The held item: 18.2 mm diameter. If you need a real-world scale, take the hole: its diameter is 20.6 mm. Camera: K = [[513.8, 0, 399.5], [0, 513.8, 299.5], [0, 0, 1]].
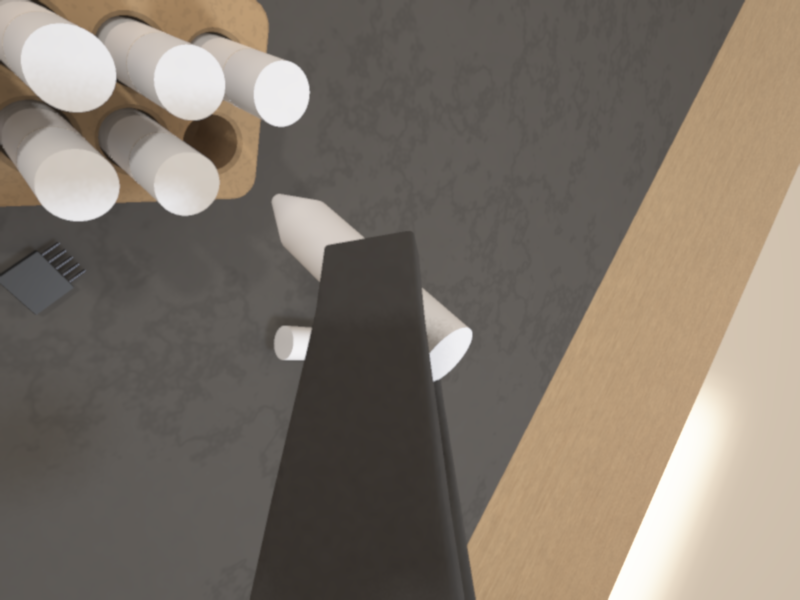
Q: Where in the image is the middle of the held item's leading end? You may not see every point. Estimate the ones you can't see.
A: (277, 200)

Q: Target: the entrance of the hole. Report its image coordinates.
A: (212, 144)

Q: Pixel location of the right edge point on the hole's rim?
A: (238, 137)

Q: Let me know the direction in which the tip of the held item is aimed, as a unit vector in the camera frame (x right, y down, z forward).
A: [-0.64, -0.59, 0.49]

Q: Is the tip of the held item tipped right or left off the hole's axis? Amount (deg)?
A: 0.0 degrees

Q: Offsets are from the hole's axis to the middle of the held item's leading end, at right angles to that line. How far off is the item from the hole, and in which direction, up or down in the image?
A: 6.5 mm down

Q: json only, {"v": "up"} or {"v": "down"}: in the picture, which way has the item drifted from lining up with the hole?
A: {"v": "down"}

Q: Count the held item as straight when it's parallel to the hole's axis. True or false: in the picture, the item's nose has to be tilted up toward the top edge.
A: False

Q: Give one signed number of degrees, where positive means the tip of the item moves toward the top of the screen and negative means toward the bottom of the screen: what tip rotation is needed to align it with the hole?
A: -9.3
